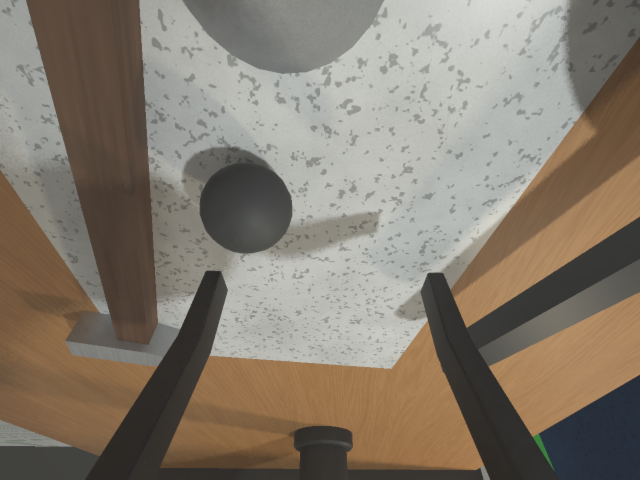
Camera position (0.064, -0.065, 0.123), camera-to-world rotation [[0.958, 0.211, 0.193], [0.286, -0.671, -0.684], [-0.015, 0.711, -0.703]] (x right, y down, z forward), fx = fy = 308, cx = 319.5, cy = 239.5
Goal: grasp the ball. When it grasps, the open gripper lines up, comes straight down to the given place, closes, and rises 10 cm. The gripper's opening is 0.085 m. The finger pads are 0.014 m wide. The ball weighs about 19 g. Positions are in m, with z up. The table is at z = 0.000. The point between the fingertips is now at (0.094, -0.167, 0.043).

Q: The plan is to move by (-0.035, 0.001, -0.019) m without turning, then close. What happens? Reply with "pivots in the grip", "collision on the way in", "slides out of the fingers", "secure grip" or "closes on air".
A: secure grip
